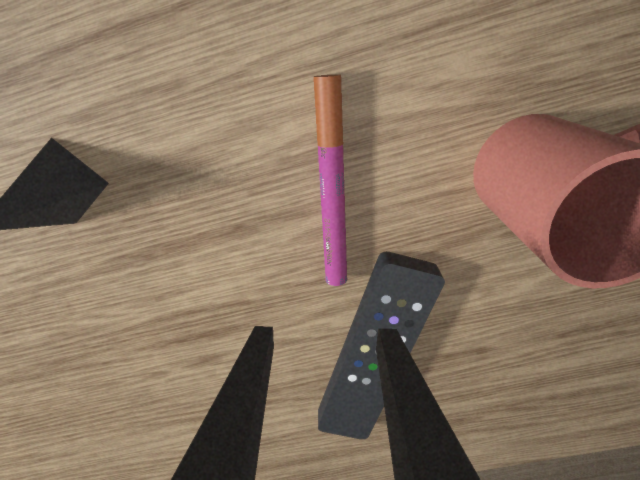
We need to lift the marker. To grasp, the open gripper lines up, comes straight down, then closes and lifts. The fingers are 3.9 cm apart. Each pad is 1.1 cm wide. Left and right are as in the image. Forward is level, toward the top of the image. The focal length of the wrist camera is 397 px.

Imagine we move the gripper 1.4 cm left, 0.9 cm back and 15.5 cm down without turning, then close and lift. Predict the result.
A finger hits the marker on the way in.

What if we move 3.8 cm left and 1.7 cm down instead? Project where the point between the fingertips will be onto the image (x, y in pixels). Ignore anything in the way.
(233, 309)

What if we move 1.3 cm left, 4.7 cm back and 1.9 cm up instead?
(291, 465)

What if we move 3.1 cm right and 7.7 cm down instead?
(381, 244)

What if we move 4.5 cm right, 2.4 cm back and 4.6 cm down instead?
(412, 315)
